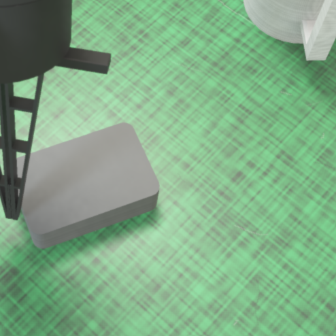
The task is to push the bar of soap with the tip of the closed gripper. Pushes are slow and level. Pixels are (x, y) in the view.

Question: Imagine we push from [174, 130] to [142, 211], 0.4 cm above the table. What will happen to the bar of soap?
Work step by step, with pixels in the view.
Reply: In the view, it goes mostly down.
The center of mass is at [83, 184]. Projected to the push's height, it's at [84, 189].
The push's line passes right of the center of mass.
Pushing down, right of the center of mass, turns it clockwise.
Answer: It slides, and turns clockwise by about 20° (seen from above).
